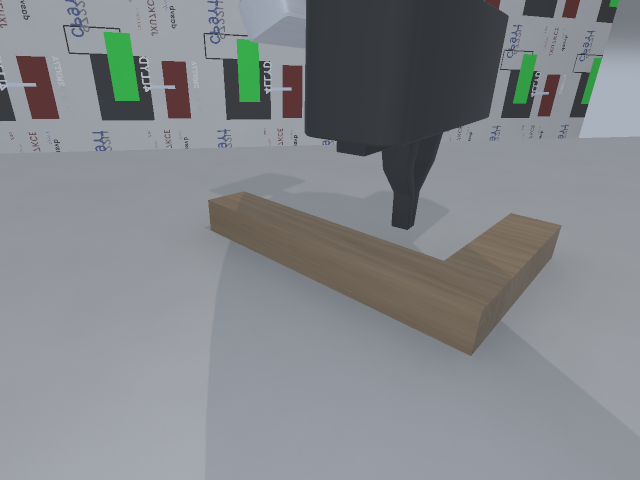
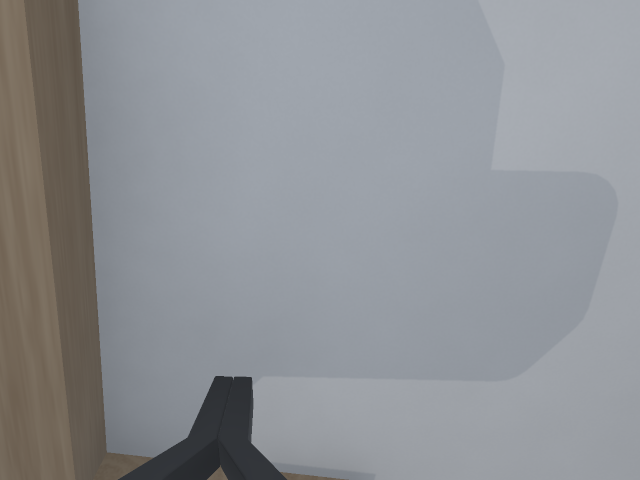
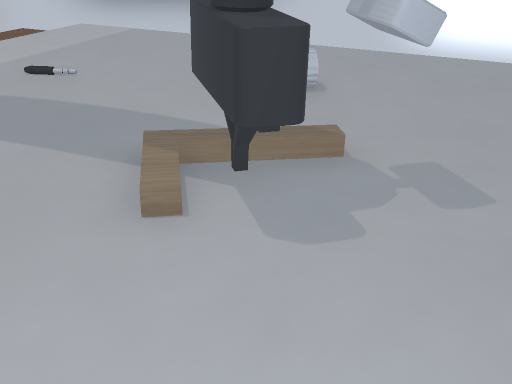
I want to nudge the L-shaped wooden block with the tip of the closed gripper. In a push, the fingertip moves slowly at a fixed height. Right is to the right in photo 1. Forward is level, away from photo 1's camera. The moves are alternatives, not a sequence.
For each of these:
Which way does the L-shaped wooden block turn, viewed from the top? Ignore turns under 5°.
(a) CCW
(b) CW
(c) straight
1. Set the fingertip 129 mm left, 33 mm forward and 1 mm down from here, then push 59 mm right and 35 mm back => c
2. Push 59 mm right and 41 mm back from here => b
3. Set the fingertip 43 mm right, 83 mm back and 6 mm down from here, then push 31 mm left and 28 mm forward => c
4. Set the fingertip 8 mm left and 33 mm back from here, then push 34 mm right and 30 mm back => c
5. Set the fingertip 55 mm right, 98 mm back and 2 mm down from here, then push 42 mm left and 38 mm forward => c
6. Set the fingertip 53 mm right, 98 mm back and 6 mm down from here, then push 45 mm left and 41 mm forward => c
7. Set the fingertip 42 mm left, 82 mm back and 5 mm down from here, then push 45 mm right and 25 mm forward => a
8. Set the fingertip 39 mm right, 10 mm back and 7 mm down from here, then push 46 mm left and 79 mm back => b
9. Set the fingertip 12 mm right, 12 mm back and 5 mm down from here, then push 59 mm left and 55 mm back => c
